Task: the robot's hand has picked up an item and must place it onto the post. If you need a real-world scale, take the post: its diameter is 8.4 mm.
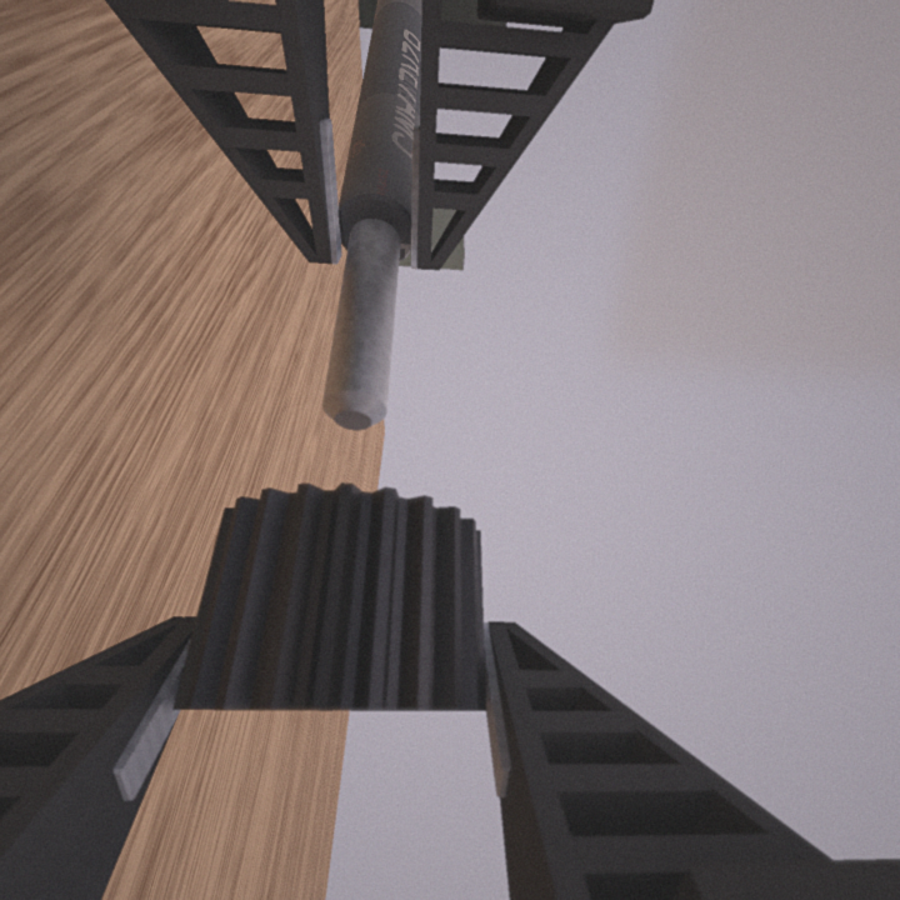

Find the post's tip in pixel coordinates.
(353, 420)
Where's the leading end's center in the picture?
(356, 535)
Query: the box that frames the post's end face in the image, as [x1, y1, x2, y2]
[334, 410, 372, 430]
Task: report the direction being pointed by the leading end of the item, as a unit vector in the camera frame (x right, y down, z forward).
[0.00, -0.87, 0.48]
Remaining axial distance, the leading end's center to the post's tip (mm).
11.0 mm
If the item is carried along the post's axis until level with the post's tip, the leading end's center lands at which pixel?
(363, 466)
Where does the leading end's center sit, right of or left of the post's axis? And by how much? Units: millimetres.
right, 2.1 mm
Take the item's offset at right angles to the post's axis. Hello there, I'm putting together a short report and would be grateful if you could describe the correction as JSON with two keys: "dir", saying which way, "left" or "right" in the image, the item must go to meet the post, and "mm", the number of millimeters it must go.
{"dir": "left", "mm": 2.1}
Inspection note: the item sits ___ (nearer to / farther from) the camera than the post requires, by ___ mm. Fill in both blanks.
Farther from, 12.8 mm
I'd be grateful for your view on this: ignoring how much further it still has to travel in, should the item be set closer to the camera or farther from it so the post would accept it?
closer
